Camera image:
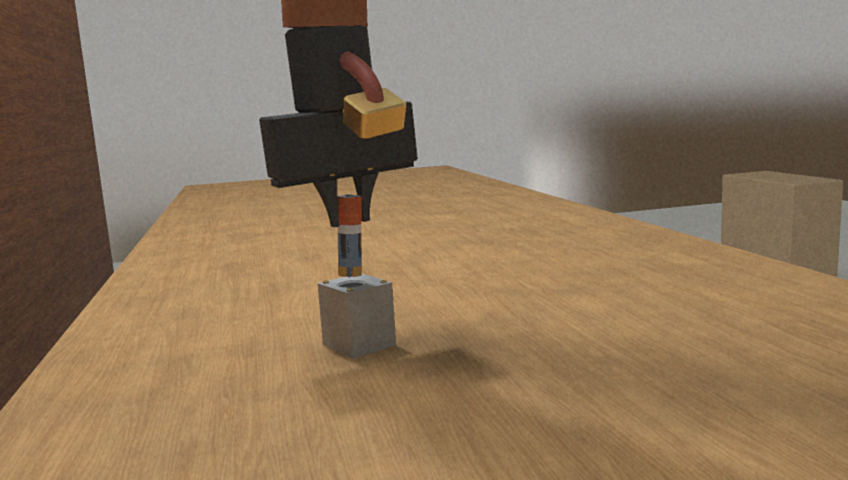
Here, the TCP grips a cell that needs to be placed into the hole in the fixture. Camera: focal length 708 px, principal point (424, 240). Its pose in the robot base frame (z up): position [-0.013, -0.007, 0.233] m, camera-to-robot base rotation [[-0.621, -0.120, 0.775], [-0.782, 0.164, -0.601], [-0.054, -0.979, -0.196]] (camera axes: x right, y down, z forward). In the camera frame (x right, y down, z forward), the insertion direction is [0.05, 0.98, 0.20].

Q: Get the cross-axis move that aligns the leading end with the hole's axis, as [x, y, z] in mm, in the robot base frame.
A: [-1.3, 0.2, 0.0]
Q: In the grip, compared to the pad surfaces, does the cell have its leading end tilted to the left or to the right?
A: Left
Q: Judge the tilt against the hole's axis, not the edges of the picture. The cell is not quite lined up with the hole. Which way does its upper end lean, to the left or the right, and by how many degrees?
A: To the right, 4°
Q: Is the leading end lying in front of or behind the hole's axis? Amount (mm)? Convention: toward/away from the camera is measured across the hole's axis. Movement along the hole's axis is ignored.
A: Hard to tell from this view: somewhere between 2 mm in front and 13 mm behind. A closer look or another angle would help.
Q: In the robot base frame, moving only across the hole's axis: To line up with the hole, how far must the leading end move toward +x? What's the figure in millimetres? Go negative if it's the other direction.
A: -1
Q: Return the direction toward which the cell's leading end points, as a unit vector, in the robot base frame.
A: [0.02, 0.07, -1.00]
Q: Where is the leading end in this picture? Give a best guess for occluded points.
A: (350, 274)
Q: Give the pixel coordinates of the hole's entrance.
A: (351, 283)
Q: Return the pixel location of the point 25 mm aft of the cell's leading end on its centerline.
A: (349, 247)
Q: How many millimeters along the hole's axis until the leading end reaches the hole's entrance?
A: 8 mm
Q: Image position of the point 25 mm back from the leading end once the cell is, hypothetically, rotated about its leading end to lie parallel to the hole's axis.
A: (347, 247)
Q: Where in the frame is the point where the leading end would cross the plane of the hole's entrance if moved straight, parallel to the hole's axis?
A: (350, 283)
